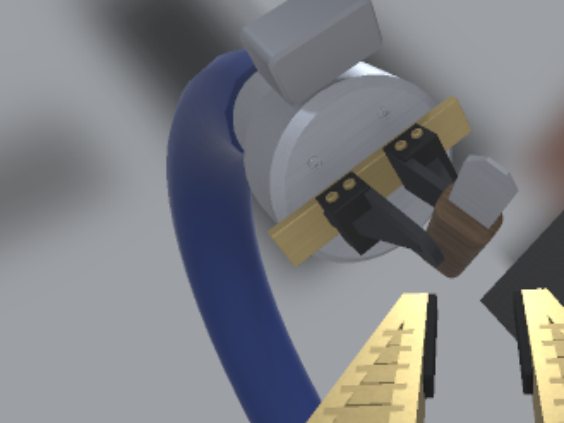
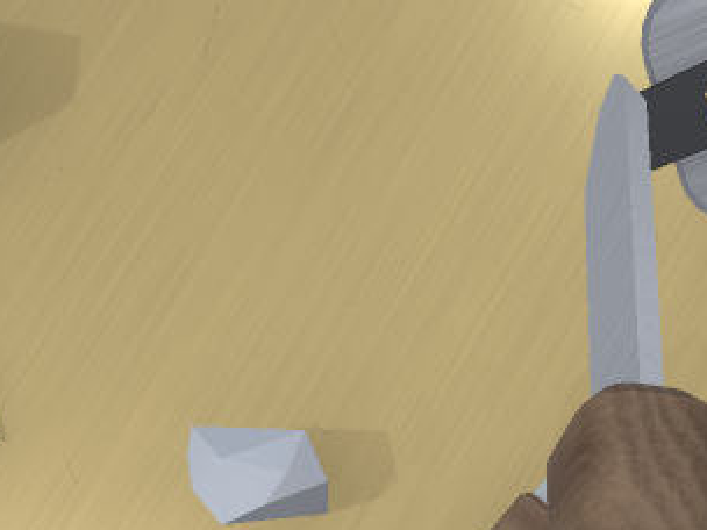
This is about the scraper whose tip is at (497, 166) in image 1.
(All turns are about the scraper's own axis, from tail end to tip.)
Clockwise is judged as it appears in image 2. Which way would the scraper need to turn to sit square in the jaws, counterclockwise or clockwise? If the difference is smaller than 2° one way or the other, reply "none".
counterclockwise

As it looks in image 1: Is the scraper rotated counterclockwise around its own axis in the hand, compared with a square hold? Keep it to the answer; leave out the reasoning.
yes

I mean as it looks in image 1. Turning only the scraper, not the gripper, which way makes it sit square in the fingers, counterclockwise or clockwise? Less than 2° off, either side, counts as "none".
clockwise
